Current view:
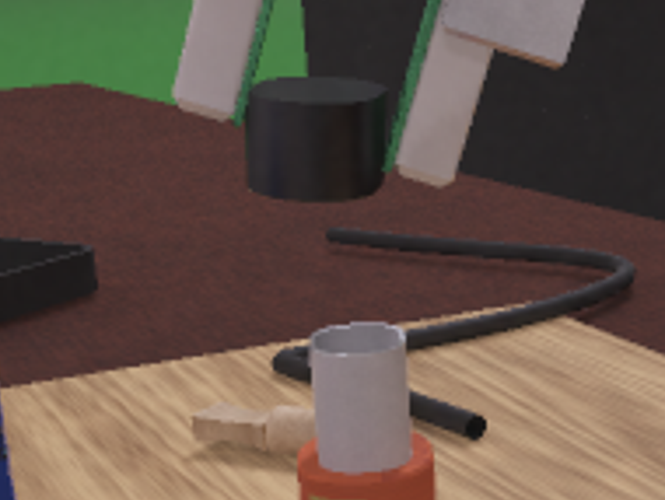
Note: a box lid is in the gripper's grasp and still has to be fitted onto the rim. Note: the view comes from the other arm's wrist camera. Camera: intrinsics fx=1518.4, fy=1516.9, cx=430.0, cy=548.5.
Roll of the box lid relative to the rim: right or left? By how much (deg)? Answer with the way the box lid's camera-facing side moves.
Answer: Left, 14°
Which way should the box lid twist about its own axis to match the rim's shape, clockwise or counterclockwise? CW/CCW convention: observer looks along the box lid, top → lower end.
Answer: Counterclockwise
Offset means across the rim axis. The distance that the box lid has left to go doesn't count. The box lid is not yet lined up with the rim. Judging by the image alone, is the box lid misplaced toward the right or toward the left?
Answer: Toward the left
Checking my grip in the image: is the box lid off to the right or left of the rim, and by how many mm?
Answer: Left, 5.0 mm
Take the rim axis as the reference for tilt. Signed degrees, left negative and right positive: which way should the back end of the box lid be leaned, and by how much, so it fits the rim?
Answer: -5°
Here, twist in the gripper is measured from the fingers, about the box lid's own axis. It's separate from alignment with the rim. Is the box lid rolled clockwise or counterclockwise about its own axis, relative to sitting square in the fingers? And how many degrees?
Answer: Clockwise, 13°
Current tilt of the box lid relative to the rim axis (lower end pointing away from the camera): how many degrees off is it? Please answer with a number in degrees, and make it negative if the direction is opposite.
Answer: 4
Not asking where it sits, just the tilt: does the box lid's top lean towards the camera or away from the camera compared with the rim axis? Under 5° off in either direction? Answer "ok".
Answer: ok
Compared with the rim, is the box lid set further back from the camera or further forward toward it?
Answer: Further back
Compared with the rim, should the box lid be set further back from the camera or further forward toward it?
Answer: Further forward
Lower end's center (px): (316, 185)
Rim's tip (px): (357, 338)
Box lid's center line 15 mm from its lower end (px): (317, 93)
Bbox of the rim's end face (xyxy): [309, 323, 405, 355]
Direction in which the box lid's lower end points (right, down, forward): [-0.04, 0.90, 0.43]
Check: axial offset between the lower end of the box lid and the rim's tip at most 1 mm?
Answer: No
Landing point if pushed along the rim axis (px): (326, 317)
